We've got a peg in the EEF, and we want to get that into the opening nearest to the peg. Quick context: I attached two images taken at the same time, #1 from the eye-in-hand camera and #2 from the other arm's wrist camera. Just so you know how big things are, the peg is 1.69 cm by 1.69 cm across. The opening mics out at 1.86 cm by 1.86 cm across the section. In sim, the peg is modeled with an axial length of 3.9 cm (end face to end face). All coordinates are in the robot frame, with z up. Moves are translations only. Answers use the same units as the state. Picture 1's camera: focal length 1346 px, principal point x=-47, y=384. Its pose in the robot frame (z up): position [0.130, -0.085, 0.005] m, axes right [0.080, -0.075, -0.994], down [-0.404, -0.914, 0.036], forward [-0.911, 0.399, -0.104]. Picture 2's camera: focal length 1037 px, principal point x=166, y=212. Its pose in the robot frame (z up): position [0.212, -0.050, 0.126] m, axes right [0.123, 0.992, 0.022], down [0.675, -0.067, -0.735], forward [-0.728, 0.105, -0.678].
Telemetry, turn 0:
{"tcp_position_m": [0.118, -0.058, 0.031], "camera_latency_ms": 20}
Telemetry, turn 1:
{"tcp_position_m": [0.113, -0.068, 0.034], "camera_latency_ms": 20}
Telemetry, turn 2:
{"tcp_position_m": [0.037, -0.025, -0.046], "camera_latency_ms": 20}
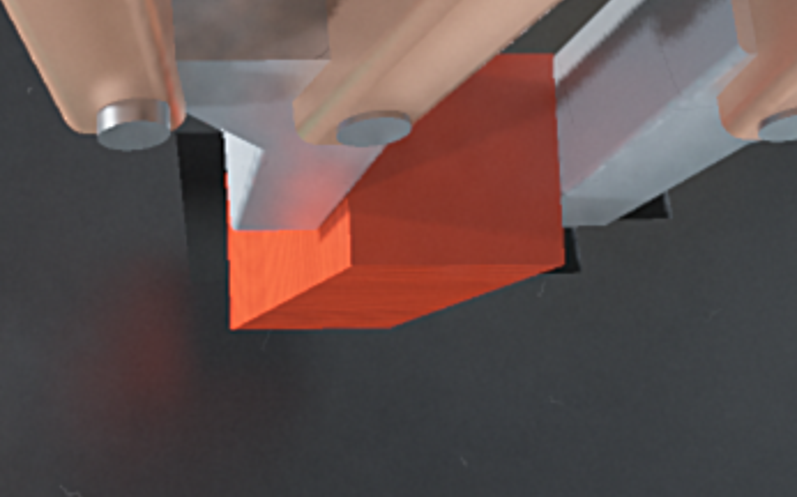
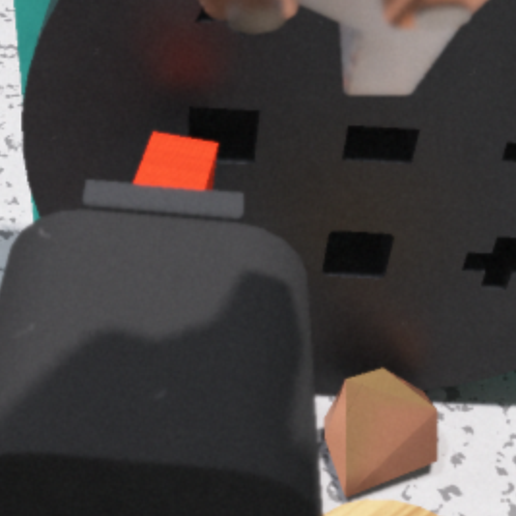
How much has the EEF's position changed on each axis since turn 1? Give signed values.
[-0.076, 0.043, -0.080]
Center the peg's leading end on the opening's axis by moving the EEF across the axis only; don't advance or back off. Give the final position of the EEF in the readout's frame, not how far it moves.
[0.039, -0.015, -0.046]
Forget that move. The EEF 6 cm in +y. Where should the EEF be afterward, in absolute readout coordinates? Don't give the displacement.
[0.037, 0.035, -0.046]
